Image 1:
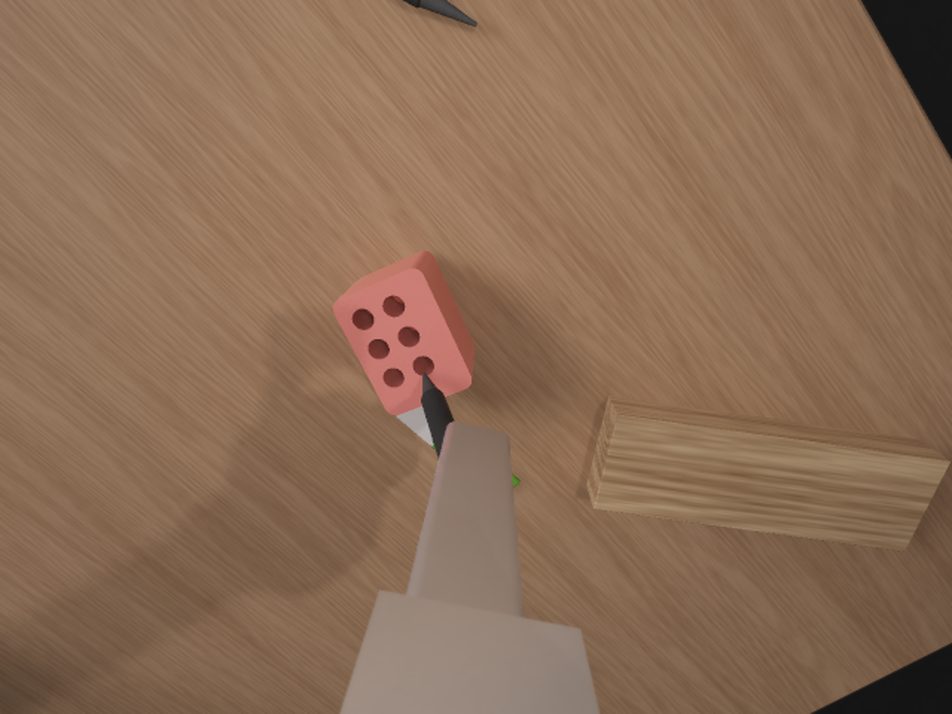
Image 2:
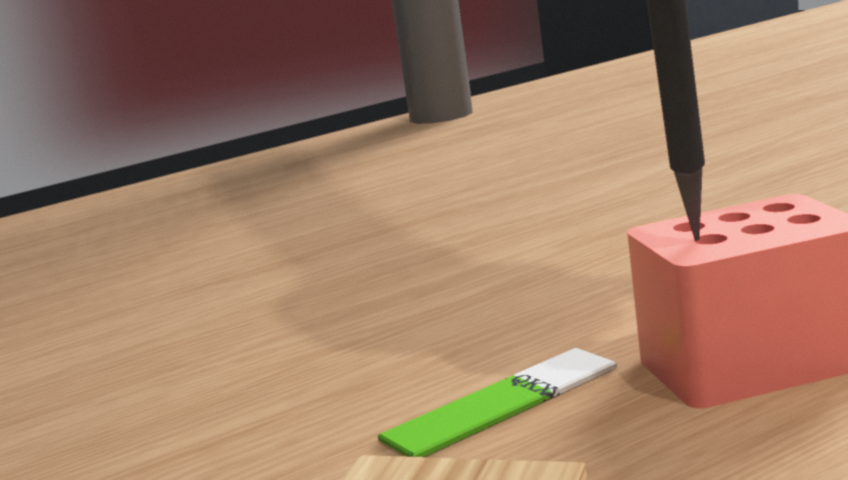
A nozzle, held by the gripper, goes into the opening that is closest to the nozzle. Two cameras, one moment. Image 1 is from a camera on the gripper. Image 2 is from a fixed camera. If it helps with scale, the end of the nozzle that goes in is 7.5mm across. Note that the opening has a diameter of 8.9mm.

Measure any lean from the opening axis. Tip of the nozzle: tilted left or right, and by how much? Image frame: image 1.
Left by 14.6°
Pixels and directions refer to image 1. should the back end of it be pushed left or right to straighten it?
left
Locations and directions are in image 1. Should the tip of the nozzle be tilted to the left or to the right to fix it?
The tip should be tilted to the right.
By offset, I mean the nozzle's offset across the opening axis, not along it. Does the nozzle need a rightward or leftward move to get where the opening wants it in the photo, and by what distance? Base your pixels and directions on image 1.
Leftward, 1 mm
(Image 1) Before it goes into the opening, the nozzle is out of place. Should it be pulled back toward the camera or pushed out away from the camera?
Pulled back
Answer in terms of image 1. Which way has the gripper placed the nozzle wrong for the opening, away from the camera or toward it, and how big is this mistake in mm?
Away from the camera, 3 mm.
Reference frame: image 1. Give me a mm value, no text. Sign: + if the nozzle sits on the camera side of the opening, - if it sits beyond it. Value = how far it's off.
-3
